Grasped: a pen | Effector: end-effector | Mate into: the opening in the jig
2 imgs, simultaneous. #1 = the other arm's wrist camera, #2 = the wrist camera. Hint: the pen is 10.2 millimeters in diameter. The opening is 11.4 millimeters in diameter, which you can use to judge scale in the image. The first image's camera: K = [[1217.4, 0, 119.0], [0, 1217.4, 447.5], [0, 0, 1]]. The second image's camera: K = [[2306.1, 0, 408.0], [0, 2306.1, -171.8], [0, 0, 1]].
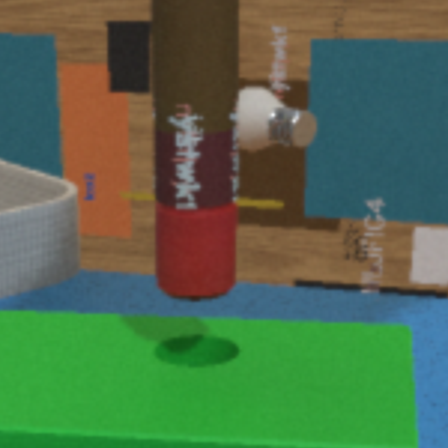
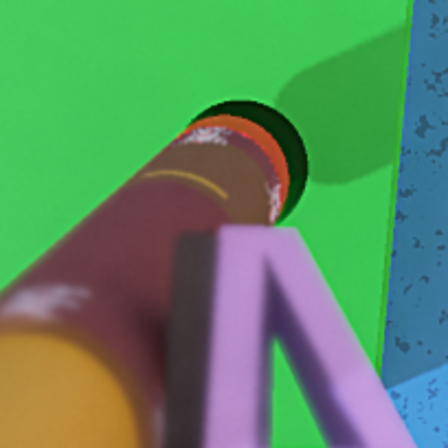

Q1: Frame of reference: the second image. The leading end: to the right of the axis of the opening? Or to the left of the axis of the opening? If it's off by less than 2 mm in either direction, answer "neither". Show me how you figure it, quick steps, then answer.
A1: Leading end at (225, 178), opening at (240, 167)
Gap along the axis ≈ 8.5 mm
Pushed straight in, it lands at (233, 167)
Its miss has a component of 6.9 px to the left
Scale that way ≈ 12.0 px/mm
Offset = 6.9 / 12.0 = 0.6 mm
Final answer: neither
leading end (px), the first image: (196, 290)
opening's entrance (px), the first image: (196, 350)
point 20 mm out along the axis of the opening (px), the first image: (196, 200)
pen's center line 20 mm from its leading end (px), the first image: (195, 132)
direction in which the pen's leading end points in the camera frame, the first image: [0.03, 0.90, 0.44]
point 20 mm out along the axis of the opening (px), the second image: (220, 195)
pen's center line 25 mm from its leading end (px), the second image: (196, 217)
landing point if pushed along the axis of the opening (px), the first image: (196, 352)
